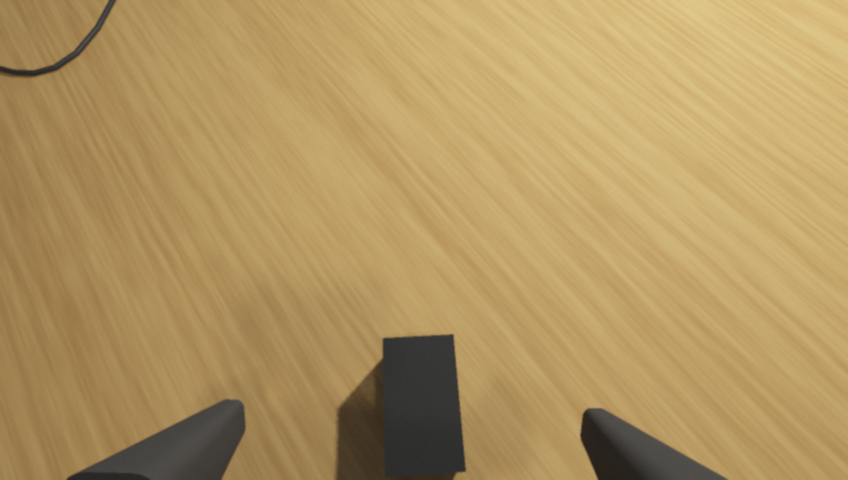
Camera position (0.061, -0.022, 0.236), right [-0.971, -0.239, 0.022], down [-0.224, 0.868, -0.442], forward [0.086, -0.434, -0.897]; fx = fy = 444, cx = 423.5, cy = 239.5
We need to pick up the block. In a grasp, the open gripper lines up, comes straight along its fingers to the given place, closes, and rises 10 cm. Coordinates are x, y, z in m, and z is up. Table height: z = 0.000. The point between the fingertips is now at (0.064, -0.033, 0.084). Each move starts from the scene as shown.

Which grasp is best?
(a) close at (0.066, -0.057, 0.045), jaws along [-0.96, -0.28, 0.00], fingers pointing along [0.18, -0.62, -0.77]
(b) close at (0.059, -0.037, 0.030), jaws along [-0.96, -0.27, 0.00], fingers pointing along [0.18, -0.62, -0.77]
(b)

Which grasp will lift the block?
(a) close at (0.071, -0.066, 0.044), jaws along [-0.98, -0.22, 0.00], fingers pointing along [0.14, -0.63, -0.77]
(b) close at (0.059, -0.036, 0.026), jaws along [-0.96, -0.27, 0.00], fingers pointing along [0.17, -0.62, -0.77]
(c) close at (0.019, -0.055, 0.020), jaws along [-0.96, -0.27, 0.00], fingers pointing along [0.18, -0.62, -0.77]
(b)

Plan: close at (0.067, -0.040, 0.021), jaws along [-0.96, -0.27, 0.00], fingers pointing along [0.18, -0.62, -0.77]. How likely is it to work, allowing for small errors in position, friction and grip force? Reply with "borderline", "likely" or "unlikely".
likely

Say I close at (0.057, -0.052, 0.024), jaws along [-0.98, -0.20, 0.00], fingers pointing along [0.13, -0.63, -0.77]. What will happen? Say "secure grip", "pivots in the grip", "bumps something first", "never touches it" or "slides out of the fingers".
secure grip

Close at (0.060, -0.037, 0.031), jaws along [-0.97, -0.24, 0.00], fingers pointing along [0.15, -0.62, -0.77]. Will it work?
Yes

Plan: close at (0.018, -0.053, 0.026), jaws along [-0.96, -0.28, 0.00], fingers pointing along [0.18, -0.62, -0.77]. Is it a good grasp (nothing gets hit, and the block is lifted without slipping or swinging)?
No

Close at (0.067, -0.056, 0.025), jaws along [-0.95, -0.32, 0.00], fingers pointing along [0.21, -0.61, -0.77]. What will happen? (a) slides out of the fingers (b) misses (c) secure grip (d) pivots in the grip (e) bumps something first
c
